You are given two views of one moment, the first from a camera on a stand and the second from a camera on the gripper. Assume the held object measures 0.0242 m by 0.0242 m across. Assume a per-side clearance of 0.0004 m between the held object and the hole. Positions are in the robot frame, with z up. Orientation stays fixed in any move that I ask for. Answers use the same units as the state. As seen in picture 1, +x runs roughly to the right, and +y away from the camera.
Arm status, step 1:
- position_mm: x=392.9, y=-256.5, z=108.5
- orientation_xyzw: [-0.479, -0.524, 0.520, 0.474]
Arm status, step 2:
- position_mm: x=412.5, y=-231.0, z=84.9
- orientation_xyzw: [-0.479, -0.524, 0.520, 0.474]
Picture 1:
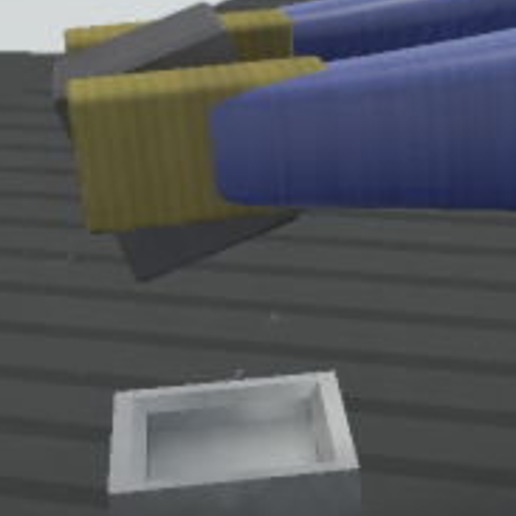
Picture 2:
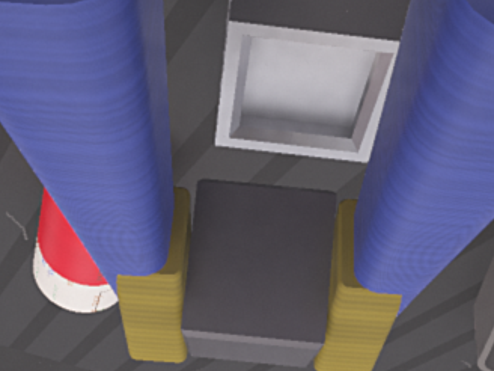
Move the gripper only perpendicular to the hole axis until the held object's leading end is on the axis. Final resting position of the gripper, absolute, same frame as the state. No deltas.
x=412.0, y=-238.1, z=84.9

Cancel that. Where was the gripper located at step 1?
x=392.9, y=-256.5, z=108.5
